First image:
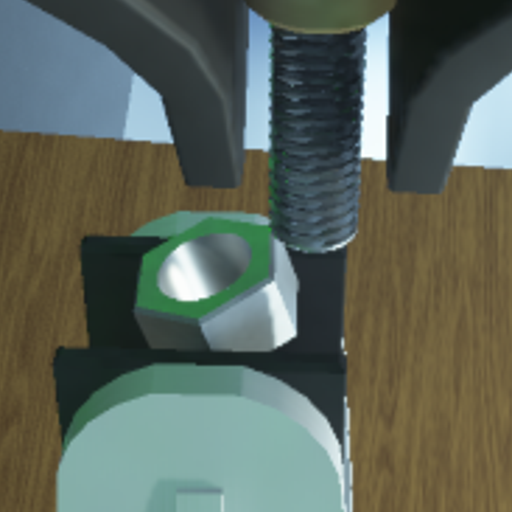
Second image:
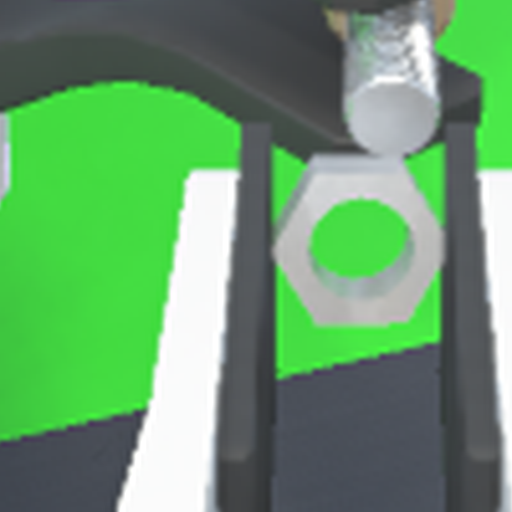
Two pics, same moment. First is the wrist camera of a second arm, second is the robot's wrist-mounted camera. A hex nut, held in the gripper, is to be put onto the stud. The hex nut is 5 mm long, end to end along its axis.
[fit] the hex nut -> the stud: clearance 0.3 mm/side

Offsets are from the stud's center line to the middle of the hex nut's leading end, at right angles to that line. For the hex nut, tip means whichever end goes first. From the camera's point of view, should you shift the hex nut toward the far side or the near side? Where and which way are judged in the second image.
The near side
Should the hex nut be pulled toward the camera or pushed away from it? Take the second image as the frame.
pulled
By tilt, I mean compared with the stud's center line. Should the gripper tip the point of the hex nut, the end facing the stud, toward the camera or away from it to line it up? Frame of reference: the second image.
Toward the camera
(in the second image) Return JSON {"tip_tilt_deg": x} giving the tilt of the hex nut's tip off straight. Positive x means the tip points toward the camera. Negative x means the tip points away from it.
{"tip_tilt_deg": -17}
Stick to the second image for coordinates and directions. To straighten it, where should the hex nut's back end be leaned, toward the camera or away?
It should be leaned away from the camera.
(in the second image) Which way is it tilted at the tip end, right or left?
left
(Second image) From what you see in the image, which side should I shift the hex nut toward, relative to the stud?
The right
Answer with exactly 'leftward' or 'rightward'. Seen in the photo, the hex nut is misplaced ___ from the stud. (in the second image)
leftward
